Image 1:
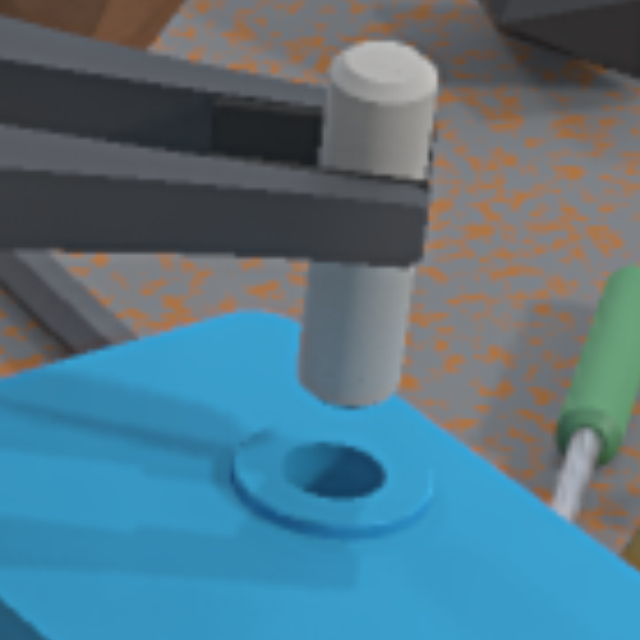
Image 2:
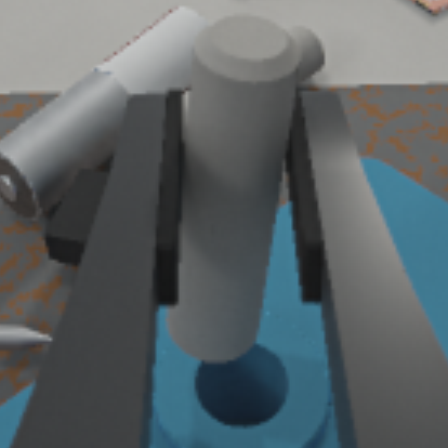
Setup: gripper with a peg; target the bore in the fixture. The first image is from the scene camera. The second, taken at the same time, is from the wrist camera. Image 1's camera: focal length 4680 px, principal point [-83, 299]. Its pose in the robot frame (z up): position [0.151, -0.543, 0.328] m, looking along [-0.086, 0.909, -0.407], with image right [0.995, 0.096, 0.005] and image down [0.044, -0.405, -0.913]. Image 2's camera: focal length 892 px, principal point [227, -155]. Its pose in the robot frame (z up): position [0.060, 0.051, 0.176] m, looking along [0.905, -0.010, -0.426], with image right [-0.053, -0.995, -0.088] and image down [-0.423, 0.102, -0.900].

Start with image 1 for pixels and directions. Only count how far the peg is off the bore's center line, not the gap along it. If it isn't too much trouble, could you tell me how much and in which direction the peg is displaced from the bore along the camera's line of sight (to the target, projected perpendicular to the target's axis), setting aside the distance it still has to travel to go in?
4.8 mm away from the camera
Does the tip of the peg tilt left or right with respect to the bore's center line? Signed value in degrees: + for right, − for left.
1
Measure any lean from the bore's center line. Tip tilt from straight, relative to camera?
6° away from the camera.
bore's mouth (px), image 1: [332, 470]
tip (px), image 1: [346, 386]
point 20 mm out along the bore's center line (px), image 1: [348, 349]
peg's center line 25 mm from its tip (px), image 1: [363, 241]
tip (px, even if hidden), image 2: [211, 329]
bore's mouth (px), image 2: [241, 382]
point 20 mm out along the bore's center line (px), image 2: [242, 288]
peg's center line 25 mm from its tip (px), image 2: [227, 205]
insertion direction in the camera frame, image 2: [0.00, 0.93, 0.36]
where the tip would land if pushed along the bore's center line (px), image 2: [212, 380]
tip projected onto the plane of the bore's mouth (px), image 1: [337, 454]
